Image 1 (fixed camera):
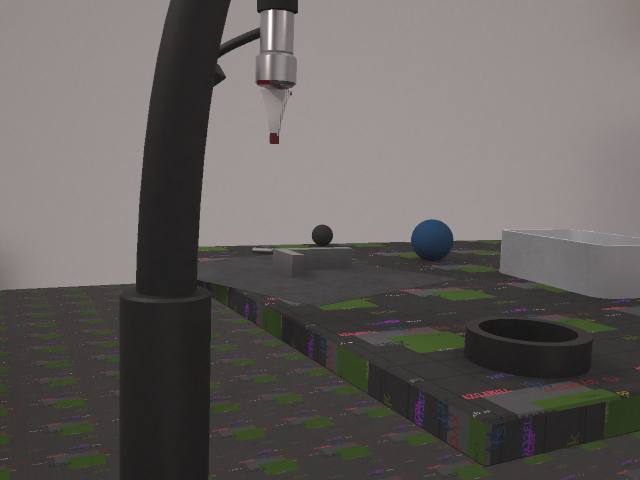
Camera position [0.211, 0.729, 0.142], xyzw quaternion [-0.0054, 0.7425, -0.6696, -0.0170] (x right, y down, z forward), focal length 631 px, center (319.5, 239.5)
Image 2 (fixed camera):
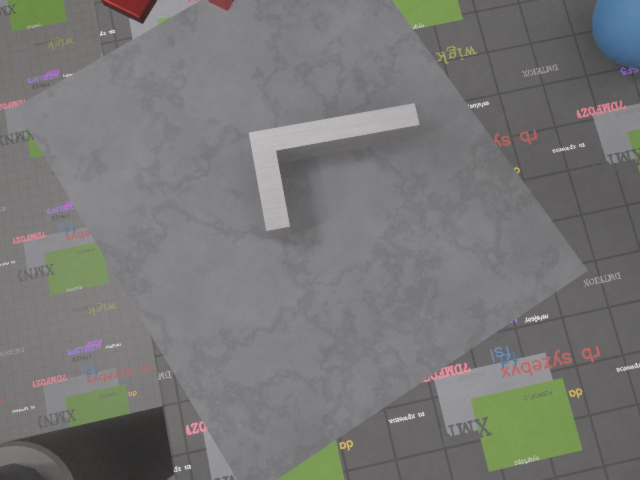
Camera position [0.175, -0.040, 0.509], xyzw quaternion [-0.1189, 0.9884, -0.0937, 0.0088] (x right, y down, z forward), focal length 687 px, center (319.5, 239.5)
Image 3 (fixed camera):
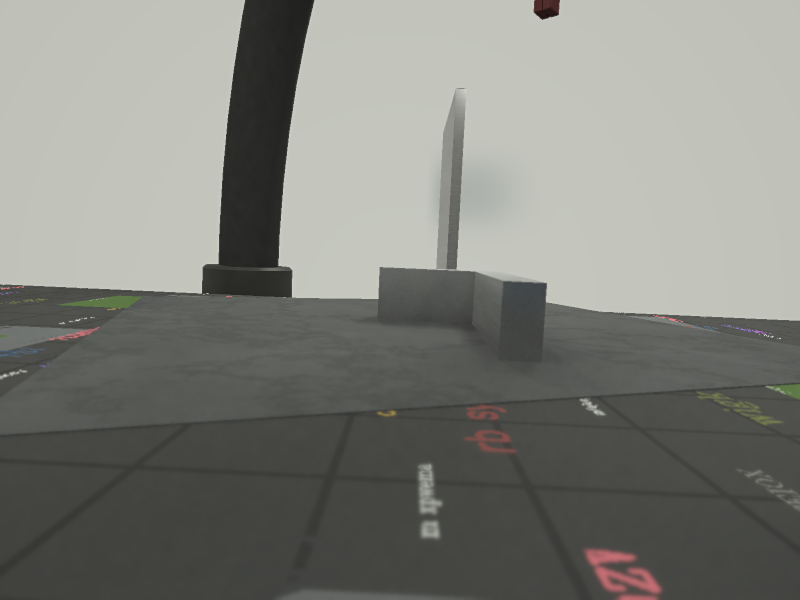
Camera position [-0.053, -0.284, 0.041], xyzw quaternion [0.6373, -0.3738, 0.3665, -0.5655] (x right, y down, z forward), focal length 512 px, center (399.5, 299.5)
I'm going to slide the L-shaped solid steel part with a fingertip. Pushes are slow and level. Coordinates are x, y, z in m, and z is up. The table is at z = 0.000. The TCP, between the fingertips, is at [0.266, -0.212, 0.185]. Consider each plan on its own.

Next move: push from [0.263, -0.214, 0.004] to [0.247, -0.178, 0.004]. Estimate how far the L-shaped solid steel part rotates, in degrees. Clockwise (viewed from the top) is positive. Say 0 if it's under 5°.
-20

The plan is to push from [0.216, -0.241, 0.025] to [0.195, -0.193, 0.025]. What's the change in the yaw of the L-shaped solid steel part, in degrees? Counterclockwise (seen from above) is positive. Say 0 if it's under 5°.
-28

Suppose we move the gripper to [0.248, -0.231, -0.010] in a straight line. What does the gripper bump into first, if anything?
The table

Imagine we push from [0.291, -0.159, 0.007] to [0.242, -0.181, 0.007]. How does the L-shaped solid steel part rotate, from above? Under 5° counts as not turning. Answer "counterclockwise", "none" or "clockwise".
none

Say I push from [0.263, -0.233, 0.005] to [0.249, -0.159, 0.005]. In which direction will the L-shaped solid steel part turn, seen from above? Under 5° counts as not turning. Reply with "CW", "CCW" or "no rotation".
CCW

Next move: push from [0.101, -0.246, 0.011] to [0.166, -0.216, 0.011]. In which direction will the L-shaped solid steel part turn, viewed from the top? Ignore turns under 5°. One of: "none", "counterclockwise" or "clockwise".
none

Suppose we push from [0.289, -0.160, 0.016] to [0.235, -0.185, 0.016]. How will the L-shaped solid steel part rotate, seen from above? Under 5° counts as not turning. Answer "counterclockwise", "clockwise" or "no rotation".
no rotation

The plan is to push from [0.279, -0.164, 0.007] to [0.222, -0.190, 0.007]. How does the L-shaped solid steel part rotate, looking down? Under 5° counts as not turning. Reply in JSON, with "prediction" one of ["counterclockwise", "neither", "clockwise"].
{"prediction": "neither"}

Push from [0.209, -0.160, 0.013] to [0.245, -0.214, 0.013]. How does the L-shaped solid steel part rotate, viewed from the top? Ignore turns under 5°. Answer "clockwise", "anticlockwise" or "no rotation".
clockwise

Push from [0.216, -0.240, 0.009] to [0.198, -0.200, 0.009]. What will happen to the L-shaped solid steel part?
It slides, and turns clockwise by about 25° (seen from above).

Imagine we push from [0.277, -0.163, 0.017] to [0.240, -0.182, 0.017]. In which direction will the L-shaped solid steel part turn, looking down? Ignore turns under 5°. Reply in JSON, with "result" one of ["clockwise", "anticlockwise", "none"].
{"result": "none"}
